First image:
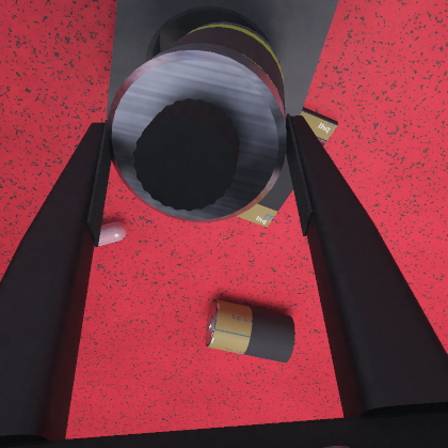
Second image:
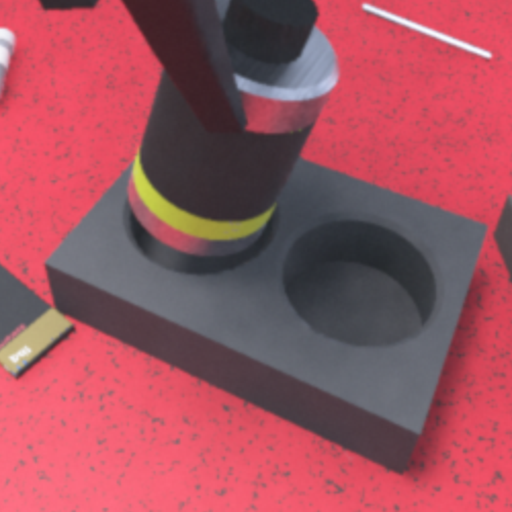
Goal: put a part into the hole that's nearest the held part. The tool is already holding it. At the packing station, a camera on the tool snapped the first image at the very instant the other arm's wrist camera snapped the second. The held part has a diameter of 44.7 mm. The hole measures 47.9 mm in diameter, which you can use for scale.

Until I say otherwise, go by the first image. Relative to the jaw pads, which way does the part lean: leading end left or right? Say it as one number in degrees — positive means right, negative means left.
10.0

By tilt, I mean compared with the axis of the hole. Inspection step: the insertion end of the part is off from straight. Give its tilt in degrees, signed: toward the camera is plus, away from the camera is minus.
-14.2°

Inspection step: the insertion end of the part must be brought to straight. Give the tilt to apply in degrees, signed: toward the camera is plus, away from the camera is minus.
14.2°

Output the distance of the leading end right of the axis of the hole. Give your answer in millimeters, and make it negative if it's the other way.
5.7

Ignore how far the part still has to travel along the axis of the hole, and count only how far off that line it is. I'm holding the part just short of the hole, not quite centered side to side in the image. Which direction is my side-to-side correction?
Leftward.

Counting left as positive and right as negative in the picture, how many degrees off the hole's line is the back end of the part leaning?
6.3°

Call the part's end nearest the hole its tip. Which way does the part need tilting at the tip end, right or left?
Left
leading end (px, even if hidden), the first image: (224, 80)
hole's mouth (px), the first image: (210, 68)
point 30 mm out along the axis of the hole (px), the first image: (205, 108)
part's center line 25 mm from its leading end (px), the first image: (215, 97)
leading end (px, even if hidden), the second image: (196, 203)
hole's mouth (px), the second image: (201, 211)
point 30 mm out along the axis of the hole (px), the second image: (201, 145)
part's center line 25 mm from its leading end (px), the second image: (218, 147)
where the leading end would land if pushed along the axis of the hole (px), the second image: (197, 224)
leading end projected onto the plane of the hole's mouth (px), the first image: (224, 68)

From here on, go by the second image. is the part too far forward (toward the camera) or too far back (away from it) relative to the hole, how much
too far forward, 5.5 mm

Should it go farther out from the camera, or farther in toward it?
Farther out from the camera, 5.5 mm.
